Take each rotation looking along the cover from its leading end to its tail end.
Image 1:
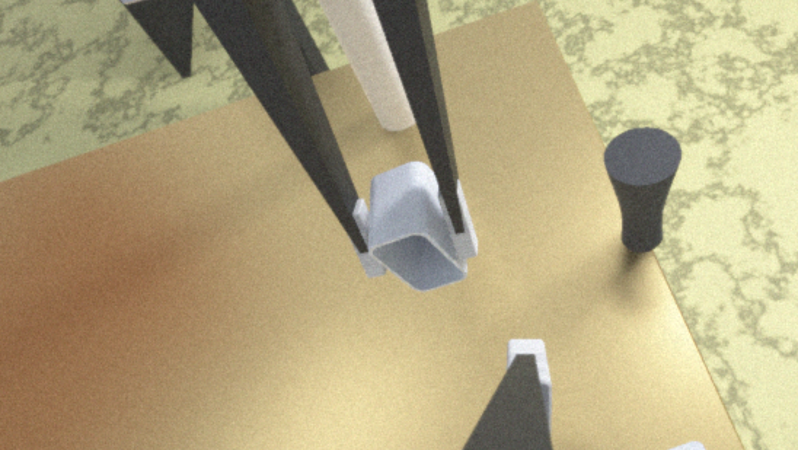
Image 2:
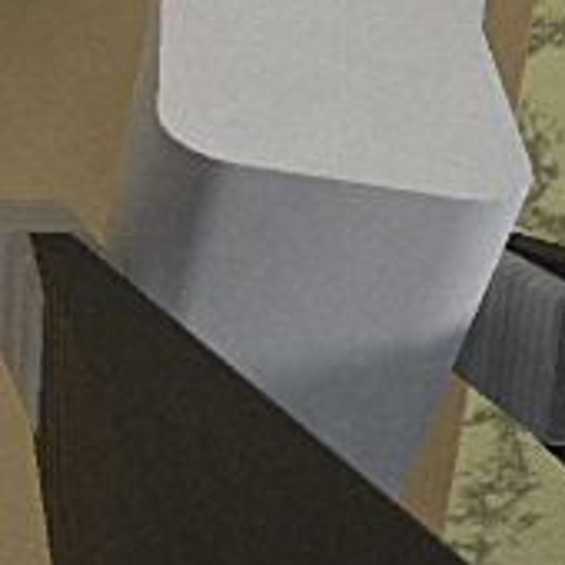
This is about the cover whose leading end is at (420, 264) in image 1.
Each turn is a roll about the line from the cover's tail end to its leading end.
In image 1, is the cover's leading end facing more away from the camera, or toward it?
toward

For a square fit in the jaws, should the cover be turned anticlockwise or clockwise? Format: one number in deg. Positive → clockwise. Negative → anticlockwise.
+14
